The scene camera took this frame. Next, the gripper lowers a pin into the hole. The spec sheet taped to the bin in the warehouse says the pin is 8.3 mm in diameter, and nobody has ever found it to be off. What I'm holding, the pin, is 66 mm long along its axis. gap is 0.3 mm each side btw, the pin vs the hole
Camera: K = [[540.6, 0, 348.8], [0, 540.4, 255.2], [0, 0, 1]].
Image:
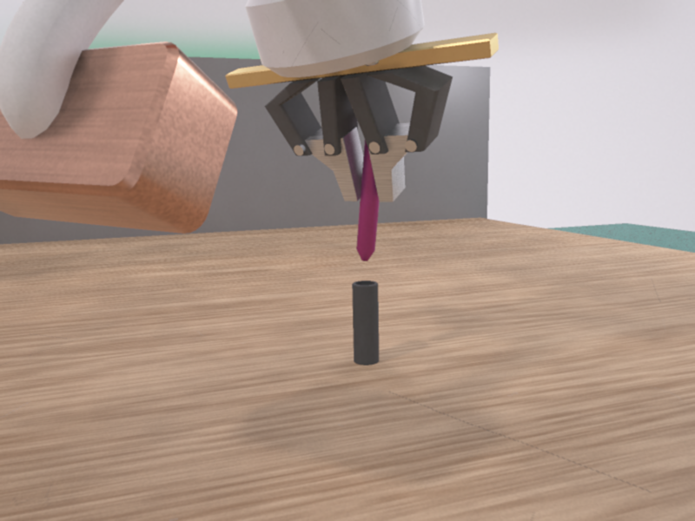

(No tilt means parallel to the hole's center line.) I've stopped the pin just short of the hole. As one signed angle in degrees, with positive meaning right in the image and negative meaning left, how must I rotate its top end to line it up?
-5°
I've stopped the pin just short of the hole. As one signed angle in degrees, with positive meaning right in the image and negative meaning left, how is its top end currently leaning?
5°
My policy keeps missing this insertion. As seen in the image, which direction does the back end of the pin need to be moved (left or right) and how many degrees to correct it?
Left, 5 degrees
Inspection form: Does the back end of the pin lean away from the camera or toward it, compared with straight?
The back end leans 6° toward the camera.
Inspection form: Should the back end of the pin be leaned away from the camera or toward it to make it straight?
The back end should be leaned 6° away from the camera.
